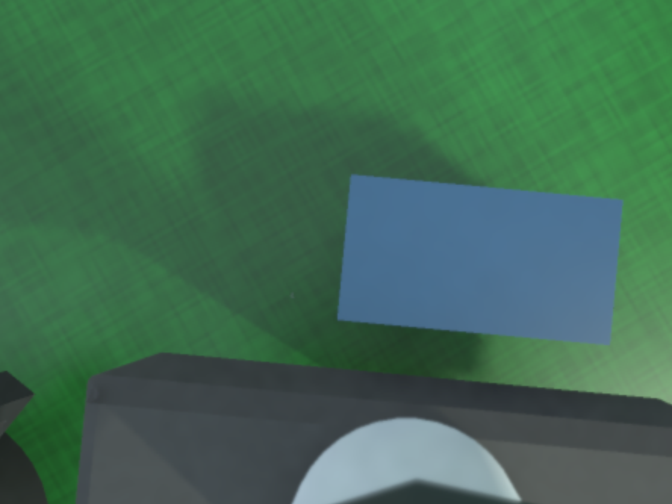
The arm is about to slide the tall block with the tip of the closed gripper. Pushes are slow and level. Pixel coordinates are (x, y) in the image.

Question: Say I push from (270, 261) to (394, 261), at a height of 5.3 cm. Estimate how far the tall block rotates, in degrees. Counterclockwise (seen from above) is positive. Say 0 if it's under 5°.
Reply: 0
